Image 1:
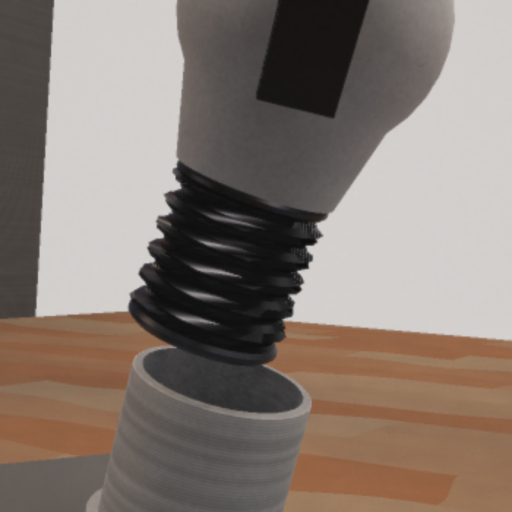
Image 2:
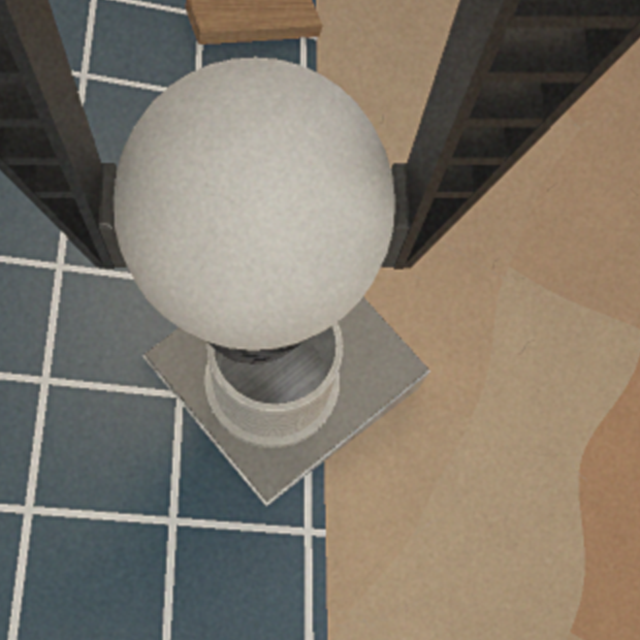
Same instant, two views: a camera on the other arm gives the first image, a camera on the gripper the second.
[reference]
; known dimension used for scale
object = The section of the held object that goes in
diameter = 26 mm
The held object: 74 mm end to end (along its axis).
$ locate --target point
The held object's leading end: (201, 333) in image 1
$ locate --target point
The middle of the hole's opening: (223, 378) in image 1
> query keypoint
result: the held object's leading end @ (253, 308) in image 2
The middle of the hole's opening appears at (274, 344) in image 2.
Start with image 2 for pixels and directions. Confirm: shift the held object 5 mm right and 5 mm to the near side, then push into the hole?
No. Tilt the held object's rear end 6° to the far side, pivoting on its leading end. Then make that move, and guide it straight in.
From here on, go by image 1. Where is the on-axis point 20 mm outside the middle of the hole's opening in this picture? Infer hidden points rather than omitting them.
(252, 264)
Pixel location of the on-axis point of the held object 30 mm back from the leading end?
(263, 158)
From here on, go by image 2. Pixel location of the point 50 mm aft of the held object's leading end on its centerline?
(254, 218)
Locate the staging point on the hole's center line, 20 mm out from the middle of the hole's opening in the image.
(277, 312)
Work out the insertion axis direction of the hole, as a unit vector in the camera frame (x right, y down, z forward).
[0.00, 0.21, 0.98]
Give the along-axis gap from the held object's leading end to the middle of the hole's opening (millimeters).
8 mm
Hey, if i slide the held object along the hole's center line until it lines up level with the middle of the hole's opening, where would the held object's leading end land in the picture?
(253, 321)
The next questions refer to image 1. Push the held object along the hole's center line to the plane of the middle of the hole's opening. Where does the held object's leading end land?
(189, 381)
